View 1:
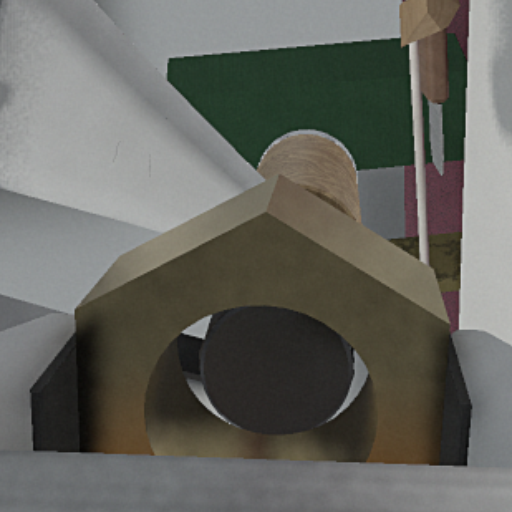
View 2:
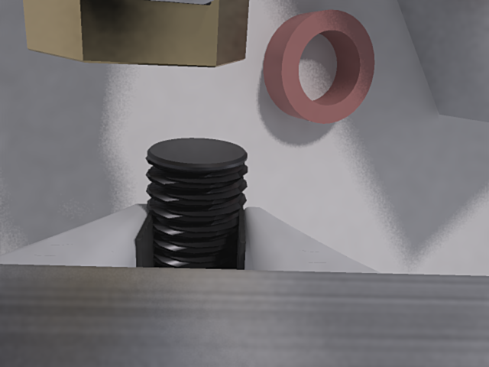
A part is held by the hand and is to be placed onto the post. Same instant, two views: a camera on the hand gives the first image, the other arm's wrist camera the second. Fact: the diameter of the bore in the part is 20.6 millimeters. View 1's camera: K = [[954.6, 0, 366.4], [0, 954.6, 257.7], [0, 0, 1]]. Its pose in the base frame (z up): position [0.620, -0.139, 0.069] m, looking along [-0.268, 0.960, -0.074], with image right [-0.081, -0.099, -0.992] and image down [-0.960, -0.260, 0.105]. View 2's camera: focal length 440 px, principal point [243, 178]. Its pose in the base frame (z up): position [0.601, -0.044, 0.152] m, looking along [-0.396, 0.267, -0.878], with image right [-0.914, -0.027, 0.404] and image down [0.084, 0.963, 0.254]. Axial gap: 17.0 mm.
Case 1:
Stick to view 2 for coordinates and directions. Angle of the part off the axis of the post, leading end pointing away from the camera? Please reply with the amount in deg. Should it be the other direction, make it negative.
1
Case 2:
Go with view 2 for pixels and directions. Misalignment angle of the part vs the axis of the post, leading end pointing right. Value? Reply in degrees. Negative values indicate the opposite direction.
-1
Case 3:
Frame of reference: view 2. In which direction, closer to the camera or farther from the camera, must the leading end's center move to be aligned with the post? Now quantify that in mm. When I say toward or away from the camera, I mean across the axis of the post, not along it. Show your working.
View 2: leading end at [143, 55], post at [197, 149]
View 1: leading end at [275, 345], post at [276, 370]
Let g be the gap along the axis, d the offset away from view 2's camera, and s the offset to the right in view 2
s ≈ -9.8 mm
In view 2 it looks 16.1 mm out along the axis: 0.96 g + 0.27 d + 0.02 s = 16.1
In view 1 it looks -0.5 mm across the axis (right is positive): 1.0 d - 0.01 s = -0.5
Solving: g = 17.1 mm, d = -0.6 mm
So: 0.6 mm farther
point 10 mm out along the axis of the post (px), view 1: [271, 403]
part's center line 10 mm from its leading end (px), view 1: [267, 384]
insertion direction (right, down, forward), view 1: [-0.03, -0.27, 0.96]
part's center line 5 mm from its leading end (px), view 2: [143, 25]
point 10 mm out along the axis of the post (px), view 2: [199, 97]
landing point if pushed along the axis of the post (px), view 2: [145, 149]
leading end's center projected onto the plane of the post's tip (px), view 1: [284, 296]
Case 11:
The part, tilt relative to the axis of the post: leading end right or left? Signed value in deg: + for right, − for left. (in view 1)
1
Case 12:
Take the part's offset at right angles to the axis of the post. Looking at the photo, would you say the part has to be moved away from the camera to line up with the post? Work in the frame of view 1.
Yes
